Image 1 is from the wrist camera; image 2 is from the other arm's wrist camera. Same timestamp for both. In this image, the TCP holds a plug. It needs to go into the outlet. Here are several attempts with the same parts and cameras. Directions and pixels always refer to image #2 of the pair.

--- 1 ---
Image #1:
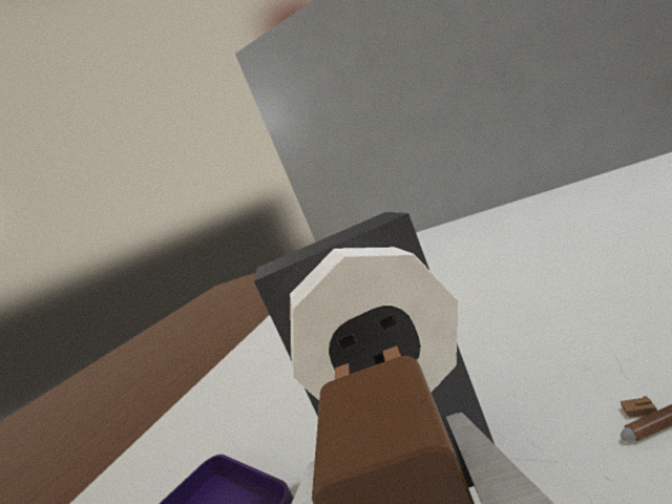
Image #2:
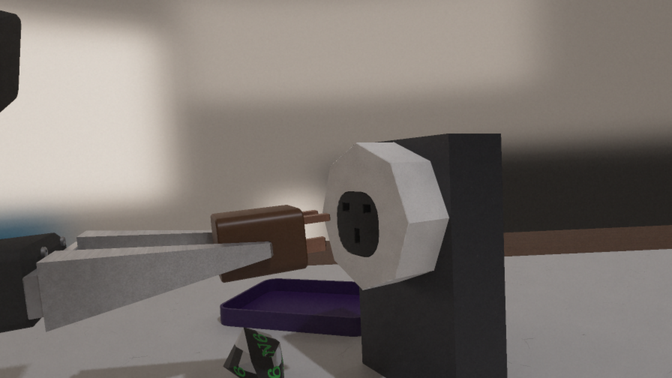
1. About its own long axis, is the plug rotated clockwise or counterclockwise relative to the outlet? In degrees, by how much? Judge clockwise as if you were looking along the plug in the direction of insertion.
0.0°
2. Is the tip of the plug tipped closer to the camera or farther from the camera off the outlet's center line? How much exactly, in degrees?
12.0° closer
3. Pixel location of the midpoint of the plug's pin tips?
(324, 230)
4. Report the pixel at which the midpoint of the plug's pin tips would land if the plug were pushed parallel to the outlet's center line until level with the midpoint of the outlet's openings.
(350, 227)
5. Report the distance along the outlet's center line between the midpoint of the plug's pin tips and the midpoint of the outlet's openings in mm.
18.7 mm

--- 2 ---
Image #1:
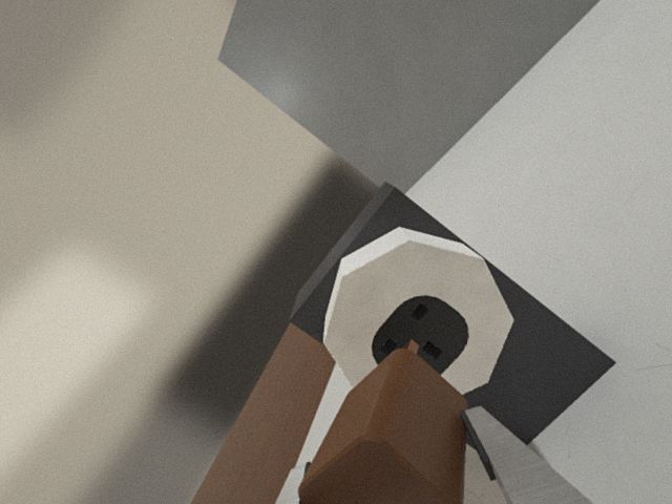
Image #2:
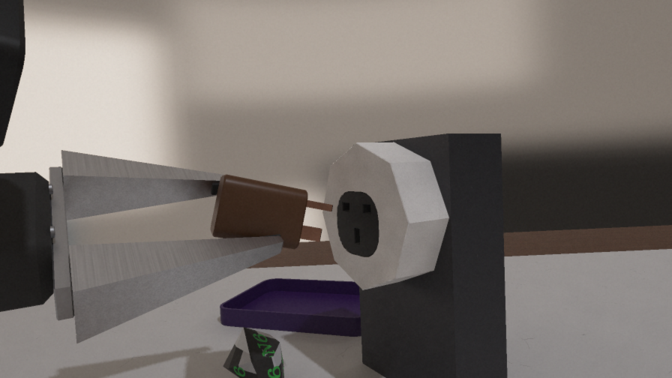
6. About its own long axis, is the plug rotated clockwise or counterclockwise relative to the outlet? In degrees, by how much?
0.3° clockwise
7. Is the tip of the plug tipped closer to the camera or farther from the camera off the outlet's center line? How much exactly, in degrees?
11.7° closer
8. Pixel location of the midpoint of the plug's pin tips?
(322, 222)
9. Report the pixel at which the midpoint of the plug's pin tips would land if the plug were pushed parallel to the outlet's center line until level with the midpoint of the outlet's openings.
(347, 219)
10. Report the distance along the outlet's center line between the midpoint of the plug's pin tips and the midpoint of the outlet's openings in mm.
17.6 mm

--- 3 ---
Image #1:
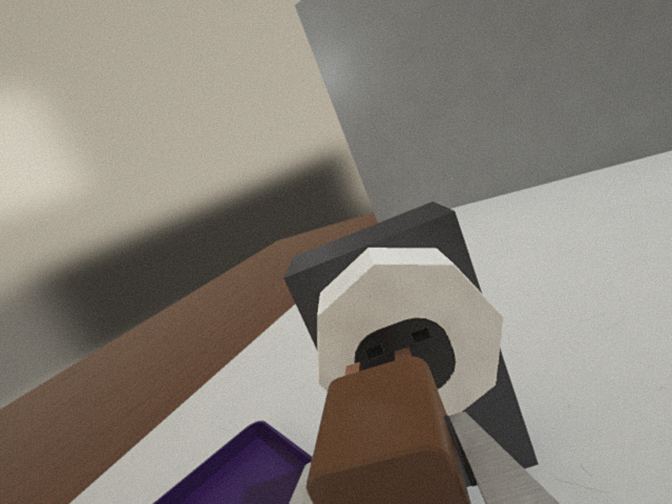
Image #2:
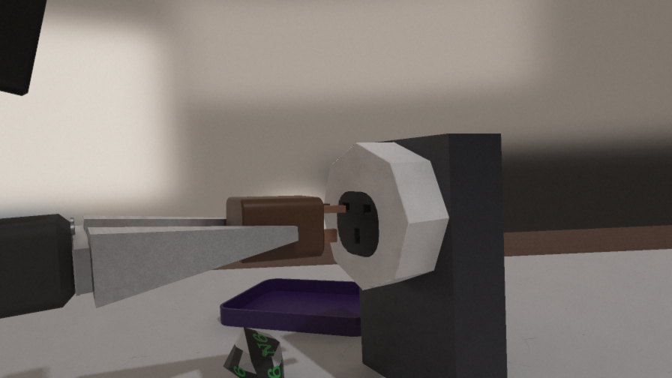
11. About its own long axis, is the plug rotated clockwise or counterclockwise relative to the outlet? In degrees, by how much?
0.0°
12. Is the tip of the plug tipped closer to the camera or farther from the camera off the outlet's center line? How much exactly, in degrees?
5.2° closer
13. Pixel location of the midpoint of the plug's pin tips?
(336, 223)
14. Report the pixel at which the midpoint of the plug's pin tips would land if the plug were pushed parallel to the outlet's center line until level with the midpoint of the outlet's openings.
(347, 221)
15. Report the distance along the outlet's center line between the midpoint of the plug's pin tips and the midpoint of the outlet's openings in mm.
8.3 mm

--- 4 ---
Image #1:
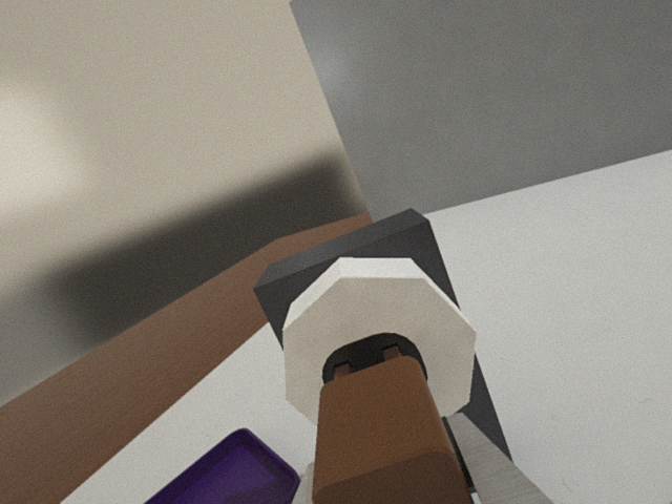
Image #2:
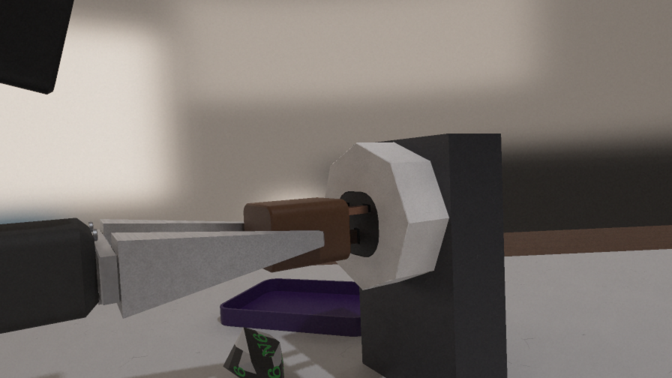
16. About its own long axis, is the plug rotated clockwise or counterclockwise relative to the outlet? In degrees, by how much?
0.0°
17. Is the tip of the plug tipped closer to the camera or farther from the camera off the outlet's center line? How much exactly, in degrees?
0.0°
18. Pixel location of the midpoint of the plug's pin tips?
(355, 223)
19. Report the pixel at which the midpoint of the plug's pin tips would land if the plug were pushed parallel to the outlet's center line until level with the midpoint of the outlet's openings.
(356, 223)
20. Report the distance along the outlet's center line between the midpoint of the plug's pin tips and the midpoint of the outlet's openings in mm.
0.8 mm
